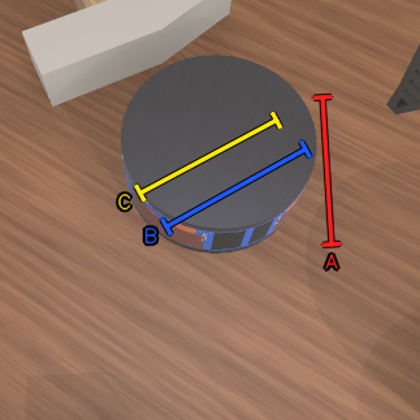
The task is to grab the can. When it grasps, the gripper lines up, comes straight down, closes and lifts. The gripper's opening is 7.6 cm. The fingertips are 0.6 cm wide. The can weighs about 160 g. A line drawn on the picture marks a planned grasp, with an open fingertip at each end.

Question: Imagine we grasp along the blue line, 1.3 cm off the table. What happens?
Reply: A finger hits the can on the way in.
